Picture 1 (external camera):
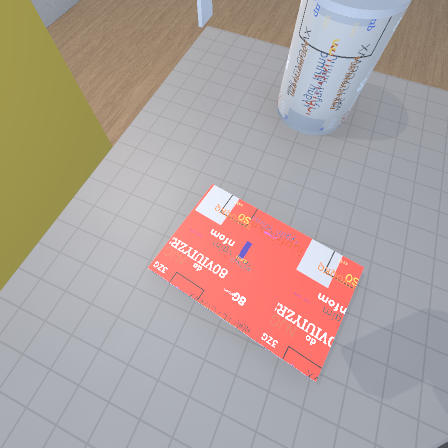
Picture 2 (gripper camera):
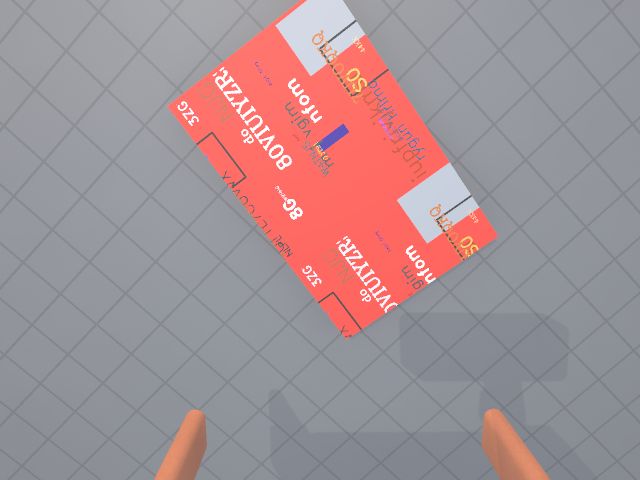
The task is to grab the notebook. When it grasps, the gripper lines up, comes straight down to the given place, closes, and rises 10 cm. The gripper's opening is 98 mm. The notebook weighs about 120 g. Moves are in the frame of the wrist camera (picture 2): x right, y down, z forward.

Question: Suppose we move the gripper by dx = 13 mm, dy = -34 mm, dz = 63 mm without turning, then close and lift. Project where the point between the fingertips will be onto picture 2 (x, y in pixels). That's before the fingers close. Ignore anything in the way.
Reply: [362, 305]

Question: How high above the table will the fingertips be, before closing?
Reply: 5 mm

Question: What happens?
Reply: It slips out as the fingers close.

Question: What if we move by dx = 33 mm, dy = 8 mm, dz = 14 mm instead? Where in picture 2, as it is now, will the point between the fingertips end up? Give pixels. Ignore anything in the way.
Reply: [425, 434]

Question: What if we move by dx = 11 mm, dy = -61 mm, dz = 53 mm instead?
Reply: [360, 254]

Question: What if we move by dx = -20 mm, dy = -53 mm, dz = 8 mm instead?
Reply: [289, 278]
